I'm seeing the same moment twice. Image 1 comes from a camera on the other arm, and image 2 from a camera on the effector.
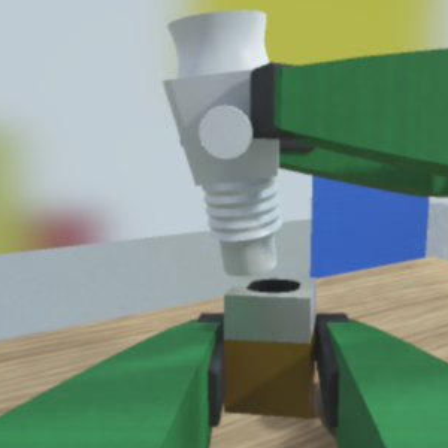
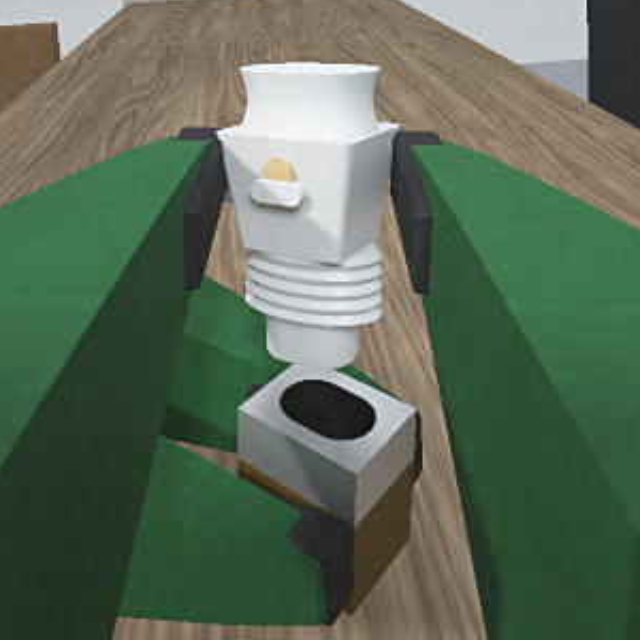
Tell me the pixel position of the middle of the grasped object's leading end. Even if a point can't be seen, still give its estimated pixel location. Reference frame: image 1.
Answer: (250, 265)

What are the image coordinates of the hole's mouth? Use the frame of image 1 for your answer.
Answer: (274, 285)

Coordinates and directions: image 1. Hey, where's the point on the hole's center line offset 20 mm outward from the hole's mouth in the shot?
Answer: (275, 190)

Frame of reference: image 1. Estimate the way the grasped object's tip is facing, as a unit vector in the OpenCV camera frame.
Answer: [0.12, 0.97, 0.22]

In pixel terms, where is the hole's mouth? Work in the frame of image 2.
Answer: (327, 408)

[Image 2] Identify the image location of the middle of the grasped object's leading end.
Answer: (312, 351)

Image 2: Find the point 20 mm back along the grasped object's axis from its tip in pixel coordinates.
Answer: (310, 228)

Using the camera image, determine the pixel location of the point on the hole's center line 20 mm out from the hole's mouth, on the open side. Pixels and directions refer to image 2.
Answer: (330, 290)

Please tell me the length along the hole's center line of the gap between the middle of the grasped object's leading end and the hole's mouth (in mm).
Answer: 5

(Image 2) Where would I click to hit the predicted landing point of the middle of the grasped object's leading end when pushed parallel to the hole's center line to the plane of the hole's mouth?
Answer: (311, 379)

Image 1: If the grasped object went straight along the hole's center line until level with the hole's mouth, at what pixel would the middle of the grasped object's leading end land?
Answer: (250, 290)

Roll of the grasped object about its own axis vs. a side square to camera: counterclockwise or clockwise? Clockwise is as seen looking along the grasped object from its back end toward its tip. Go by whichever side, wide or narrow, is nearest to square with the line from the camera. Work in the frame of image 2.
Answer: clockwise

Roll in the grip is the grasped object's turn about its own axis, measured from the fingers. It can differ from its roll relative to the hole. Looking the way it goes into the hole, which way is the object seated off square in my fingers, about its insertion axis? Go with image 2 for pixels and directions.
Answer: Clockwise

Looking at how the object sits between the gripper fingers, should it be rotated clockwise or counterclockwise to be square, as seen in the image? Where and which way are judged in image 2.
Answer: Counterclockwise

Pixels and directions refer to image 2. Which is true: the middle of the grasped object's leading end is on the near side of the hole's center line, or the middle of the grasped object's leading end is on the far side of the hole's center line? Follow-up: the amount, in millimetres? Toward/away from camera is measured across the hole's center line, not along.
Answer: 7 mm to the far side

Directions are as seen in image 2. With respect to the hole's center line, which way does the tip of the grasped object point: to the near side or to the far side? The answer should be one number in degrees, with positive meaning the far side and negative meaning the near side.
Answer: -10

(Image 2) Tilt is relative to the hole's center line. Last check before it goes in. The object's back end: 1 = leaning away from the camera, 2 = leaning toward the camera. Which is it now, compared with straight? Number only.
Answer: 1

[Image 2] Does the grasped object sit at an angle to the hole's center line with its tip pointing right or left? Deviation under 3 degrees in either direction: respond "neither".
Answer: neither

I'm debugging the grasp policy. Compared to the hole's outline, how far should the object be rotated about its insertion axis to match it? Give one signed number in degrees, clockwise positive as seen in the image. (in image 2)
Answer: 8°

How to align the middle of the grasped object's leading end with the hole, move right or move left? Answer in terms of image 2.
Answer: right

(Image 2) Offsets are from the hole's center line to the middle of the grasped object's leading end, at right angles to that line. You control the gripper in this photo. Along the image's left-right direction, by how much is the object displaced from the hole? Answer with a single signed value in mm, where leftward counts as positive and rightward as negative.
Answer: +3 mm

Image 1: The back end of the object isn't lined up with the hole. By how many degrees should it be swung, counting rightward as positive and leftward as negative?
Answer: +8°

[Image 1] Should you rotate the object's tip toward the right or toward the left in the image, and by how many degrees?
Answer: Toward the left, 8°

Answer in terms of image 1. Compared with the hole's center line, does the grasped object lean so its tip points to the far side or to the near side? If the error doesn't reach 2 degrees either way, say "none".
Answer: far side

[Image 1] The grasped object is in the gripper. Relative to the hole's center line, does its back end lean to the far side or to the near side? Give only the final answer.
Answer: near side
